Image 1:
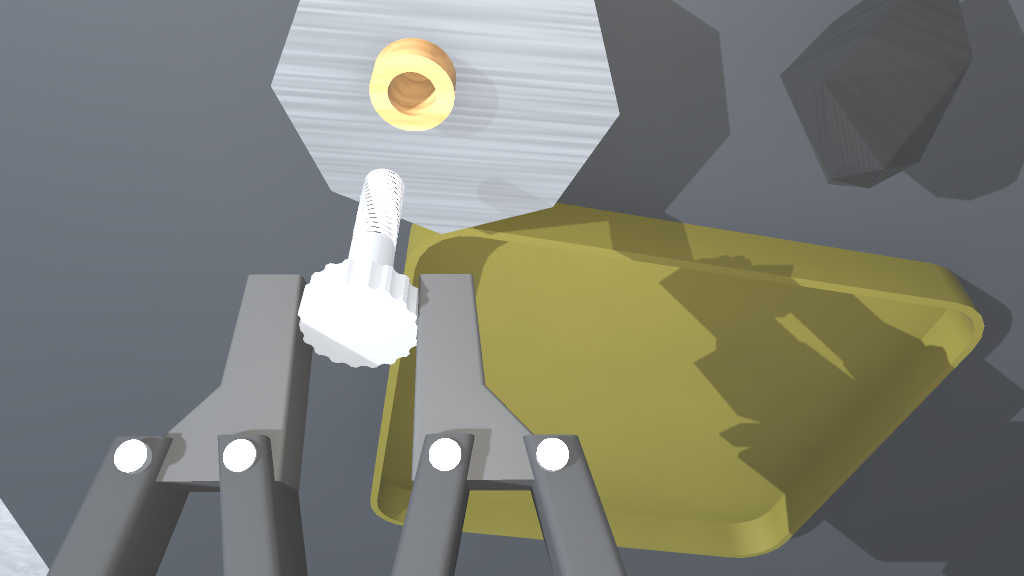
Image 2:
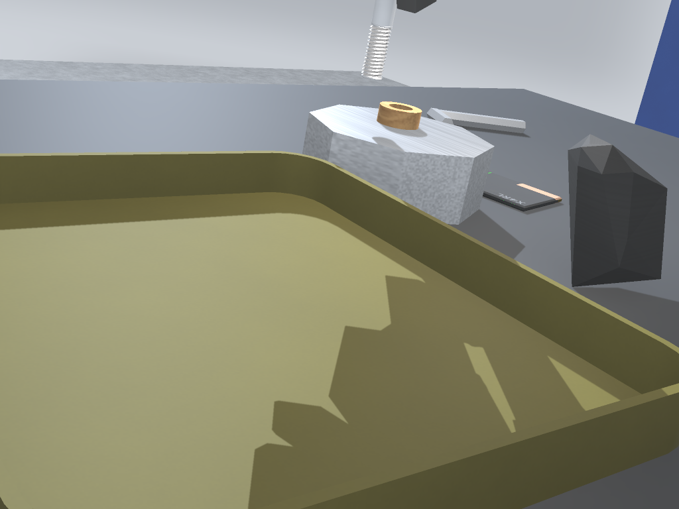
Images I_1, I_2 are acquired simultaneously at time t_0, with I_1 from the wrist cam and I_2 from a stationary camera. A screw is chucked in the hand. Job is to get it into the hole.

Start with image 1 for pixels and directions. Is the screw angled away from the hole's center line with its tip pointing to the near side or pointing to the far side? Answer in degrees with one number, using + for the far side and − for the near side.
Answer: 0
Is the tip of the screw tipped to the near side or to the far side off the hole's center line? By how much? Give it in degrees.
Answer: 0°
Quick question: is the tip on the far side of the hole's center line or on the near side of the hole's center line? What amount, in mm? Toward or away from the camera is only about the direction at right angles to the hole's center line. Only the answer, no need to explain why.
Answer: Far side, 15 mm
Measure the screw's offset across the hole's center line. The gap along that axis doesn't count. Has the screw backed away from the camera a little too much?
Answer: Yes
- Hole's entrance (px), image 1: [412, 94]
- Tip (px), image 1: [384, 184]
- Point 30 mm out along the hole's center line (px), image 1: [396, 188]
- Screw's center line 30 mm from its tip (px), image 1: [365, 292]
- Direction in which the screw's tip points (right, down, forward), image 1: [-0.01, -0.70, 0.72]
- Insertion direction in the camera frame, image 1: [0.00, -0.69, 0.72]
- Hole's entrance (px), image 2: [400, 107]
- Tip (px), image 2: [371, 77]
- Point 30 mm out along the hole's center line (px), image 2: [417, 27]
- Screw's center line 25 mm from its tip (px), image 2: [384, 8]
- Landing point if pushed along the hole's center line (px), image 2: [366, 104]
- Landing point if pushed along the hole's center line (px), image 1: [389, 155]
